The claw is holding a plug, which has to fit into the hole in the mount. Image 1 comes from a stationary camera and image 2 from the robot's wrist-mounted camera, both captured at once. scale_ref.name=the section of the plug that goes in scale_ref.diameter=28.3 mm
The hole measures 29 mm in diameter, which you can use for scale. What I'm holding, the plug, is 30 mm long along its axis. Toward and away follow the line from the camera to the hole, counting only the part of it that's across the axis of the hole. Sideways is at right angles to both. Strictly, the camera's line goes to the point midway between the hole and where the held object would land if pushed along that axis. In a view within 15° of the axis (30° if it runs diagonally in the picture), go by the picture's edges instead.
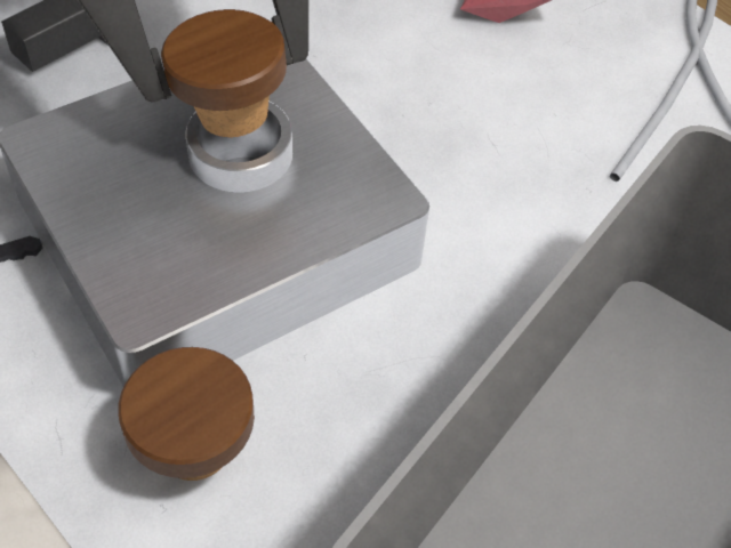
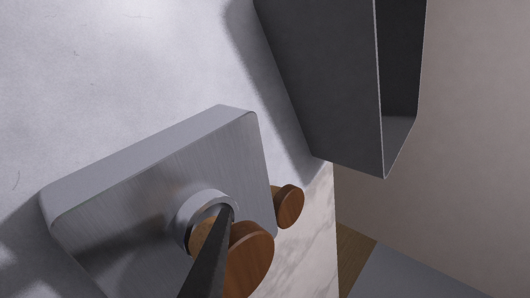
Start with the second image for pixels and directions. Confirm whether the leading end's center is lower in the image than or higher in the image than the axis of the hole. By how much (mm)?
4.8 mm lower
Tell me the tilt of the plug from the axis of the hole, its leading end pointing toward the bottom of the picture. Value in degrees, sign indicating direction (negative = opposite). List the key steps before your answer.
Leading end at (208, 235)
20 mm back along its center line: (231, 259)
If it were straight, that would be at (233, 256)
The difference has a component of 3.5 px toward the bottom of the picture
At about 2.32 px/mm, that's 3.5 / 2.32 = 1.5 mm
Its tail end leans asin(1.5 / 20) = 4° that way, so its leading end points toward the top of the picture
Answer: -4
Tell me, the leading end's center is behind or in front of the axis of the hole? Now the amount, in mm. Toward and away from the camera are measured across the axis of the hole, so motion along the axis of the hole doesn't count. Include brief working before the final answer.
The second image: leading end at (208, 235), hole at (214, 227)
The first image: leading end at (233, 113), hole at (239, 131)
Let g be the gap along the axis, d the offset away from the second image's camera, and s the offset downward in the second image
s ≈ 4.8 mm
In the second image it looks 0.3 mm out along the axis: 0.76 g + 0.65 d - 0.01 s = 0.3
In the first image it looks 6.0 mm out along the axis: 0.7 g - 0.5 d + 0.51 s = 6.0
Solving: g = 3.0 mm, d = -2.9 mm
Answer: 2.9 mm in front
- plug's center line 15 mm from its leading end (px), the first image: (228, 80)
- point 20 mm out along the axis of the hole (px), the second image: (238, 246)
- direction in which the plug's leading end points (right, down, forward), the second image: [-0.69, -0.32, 0.65]
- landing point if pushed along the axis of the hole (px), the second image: (205, 233)
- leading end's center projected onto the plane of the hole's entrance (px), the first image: (234, 120)
